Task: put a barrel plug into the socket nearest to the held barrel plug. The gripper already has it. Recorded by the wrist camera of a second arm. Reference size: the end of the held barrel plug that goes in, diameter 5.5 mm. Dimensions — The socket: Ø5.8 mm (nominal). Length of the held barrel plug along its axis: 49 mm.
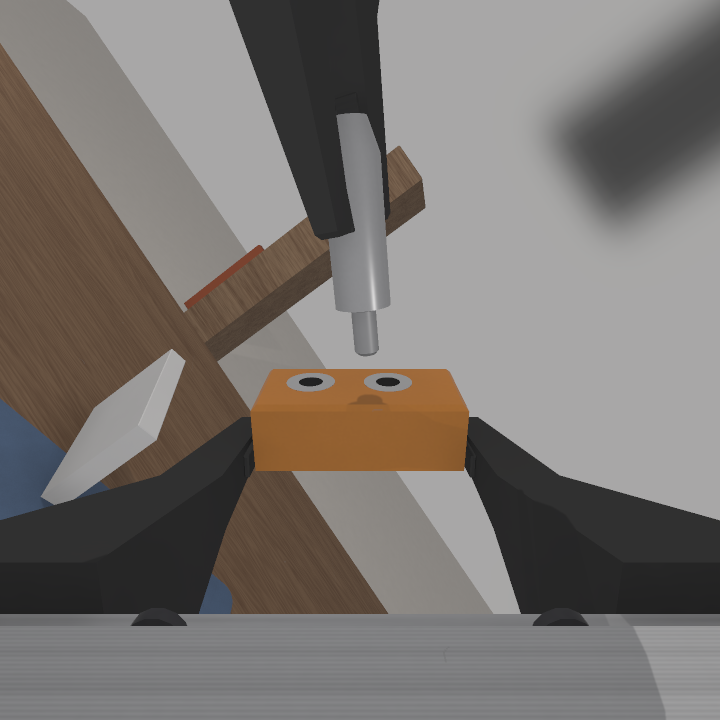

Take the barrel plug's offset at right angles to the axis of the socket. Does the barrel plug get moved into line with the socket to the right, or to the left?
right

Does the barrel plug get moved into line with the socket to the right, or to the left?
right

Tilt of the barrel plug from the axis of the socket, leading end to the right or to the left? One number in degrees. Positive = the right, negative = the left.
5

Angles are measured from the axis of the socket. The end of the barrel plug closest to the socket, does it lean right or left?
It leans right.

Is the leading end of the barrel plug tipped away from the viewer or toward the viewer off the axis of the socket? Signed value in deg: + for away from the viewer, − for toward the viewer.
-2

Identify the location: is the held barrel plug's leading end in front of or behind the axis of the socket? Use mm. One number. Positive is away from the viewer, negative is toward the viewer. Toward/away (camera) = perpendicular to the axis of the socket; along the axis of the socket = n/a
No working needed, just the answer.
-3.9

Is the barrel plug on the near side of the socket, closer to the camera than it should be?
Yes

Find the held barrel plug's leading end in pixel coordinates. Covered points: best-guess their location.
x=367, y=353

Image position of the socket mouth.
x=387, y=381

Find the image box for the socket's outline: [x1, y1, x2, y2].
[375, 377, 399, 386]

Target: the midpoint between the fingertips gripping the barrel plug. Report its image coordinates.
x=357, y=228

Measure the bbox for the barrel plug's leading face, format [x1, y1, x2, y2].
[358, 351, 375, 356]

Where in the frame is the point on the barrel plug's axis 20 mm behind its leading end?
x=359, y=264

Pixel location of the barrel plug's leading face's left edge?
x=358, y=354

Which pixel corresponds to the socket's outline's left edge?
x=375, y=381

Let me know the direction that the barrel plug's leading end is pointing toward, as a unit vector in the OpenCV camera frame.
[0.09, 0.95, 0.30]

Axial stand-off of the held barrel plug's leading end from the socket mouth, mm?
8.5 mm

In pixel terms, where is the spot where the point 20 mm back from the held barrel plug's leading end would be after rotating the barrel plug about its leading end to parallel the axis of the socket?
x=367, y=264

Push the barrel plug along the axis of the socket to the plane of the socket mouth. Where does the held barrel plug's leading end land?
x=366, y=387

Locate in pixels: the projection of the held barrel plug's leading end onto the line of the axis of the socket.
x=388, y=348

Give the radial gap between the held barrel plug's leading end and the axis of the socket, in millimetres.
6.3 mm
